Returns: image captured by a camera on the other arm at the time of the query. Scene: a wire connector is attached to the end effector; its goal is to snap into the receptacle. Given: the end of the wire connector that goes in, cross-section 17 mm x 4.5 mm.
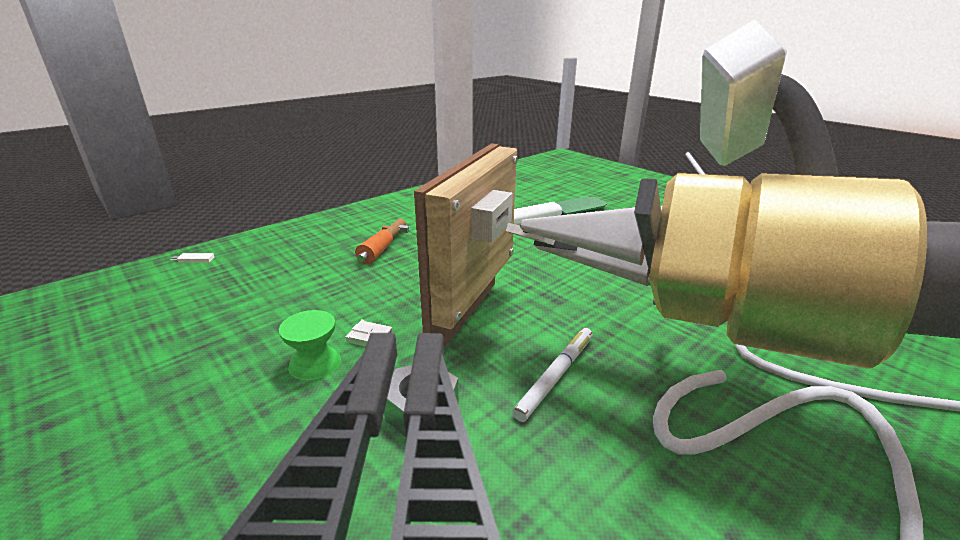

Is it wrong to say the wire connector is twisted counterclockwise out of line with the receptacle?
Yes
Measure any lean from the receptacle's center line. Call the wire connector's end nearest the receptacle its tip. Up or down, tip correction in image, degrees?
Down 3°
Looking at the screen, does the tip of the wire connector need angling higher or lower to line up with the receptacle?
Lower
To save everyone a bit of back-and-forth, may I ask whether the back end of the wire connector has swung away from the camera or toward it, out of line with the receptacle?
Toward
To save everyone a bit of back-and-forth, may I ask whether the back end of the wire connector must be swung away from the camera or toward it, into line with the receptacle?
Away
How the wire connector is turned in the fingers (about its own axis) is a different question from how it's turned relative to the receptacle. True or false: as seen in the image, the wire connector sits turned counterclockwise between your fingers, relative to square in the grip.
True
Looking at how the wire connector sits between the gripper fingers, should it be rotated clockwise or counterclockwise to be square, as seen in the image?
Clockwise
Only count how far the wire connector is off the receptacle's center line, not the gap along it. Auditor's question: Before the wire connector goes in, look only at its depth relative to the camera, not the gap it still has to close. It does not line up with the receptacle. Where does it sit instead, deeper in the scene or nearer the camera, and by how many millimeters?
Deeper in the scene, 3 mm
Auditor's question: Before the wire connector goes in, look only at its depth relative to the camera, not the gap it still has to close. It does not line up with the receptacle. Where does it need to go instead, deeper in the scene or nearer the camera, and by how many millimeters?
Nearer the camera, 3 mm
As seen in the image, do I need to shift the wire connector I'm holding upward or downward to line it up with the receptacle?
upward
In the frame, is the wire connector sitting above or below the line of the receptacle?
Below
